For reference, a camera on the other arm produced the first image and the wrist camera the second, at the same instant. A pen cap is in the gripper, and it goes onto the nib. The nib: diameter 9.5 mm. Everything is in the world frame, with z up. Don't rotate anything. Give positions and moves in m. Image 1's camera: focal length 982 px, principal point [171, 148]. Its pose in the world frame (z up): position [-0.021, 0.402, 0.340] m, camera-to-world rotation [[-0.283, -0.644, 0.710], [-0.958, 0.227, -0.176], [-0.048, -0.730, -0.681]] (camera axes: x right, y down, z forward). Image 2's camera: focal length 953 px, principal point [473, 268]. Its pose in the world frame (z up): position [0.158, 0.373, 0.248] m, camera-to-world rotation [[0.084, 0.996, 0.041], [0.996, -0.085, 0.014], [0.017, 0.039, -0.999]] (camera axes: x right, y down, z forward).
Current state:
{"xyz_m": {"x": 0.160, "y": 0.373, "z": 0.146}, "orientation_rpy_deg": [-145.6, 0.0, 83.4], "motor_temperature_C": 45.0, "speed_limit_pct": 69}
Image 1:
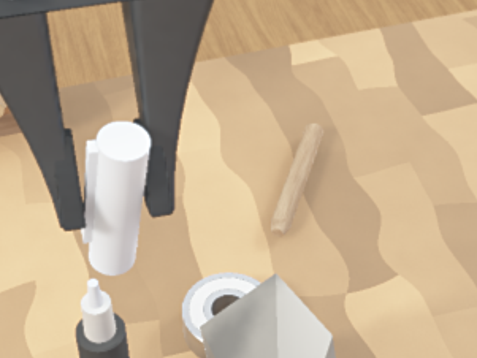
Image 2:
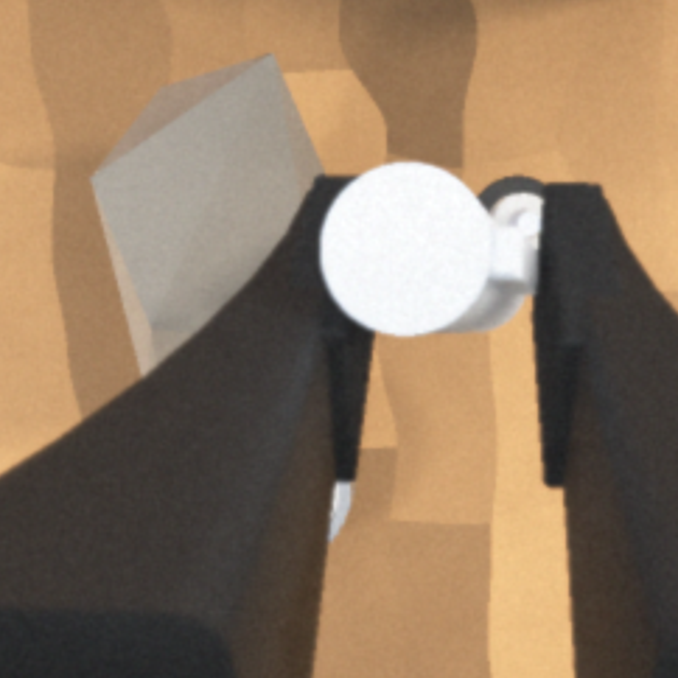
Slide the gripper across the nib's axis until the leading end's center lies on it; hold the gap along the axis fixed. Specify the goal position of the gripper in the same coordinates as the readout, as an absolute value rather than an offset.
{"x": 0.153, "y": 0.380, "z": 0.146}
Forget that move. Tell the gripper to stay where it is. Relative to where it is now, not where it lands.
{"x": 0.000, "y": 0.000, "z": 0.000}
